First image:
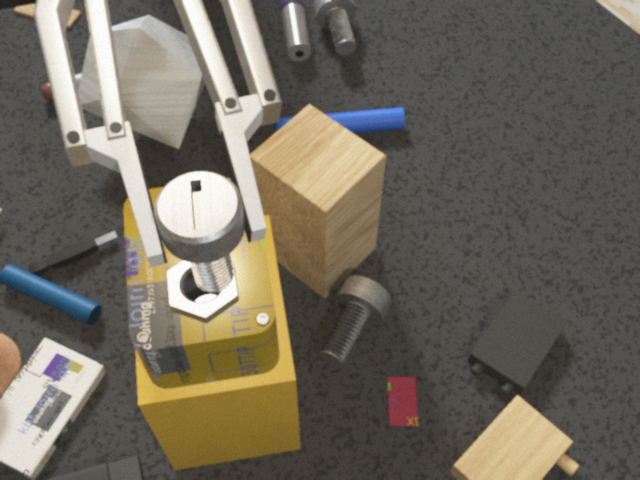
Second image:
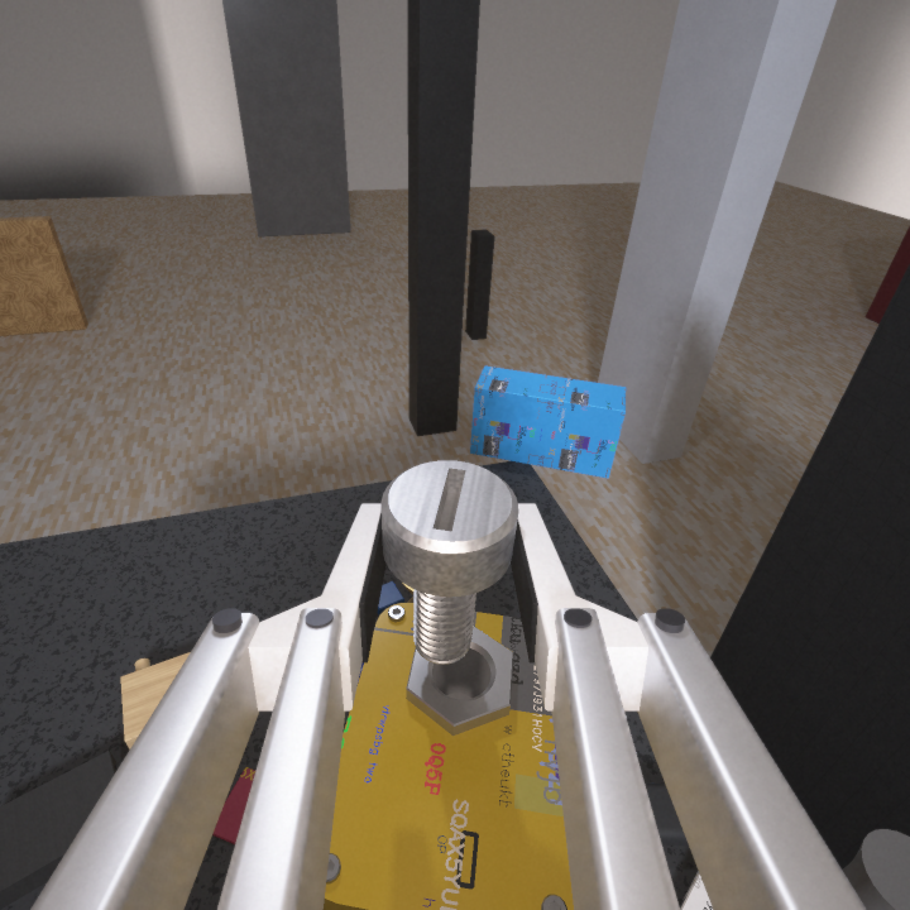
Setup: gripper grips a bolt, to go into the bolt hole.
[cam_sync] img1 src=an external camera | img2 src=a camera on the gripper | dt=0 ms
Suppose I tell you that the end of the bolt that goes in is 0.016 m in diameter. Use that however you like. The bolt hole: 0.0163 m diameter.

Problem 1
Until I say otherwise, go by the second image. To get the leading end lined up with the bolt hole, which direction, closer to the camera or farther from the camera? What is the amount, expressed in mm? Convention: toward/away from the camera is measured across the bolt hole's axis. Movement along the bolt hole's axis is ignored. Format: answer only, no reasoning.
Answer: 2.9 mm closer
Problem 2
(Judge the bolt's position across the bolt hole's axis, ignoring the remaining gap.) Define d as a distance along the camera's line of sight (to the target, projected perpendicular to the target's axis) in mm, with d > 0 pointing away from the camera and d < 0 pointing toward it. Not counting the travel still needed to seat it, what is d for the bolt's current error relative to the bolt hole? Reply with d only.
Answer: 2.9
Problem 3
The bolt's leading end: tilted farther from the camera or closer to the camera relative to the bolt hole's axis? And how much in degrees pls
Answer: 0.0°
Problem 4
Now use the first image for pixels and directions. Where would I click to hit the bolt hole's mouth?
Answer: (201, 283)
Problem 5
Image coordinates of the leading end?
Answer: (214, 276)
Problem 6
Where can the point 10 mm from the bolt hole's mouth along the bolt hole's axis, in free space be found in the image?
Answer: (198, 271)
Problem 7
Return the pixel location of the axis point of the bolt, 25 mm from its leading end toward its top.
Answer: (206, 243)
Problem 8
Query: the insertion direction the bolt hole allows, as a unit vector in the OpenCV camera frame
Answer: [0.00, 0.53, 0.85]
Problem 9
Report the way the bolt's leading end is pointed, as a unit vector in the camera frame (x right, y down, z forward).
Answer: [0.00, 0.53, 0.85]
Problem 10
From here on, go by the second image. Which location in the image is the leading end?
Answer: (442, 640)
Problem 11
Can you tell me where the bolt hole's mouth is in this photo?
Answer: (461, 669)
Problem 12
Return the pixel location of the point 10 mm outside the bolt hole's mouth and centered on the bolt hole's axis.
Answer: (463, 647)
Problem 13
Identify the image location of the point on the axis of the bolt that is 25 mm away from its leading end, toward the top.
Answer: (445, 577)
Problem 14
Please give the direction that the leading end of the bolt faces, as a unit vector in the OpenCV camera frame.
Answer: [-0.04, 0.81, 0.58]
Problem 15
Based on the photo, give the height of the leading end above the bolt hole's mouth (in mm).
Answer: 8.3
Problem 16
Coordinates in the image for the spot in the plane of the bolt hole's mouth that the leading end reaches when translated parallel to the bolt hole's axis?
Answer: (441, 658)
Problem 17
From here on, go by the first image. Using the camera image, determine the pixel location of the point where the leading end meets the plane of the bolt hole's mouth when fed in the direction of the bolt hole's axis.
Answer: (217, 286)
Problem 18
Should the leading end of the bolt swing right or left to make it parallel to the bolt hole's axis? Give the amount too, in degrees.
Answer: 0.2° left
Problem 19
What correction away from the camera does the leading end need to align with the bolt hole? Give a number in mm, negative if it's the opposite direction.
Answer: 3.1
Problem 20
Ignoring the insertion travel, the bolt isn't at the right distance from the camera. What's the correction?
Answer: Move it farther from the camera.
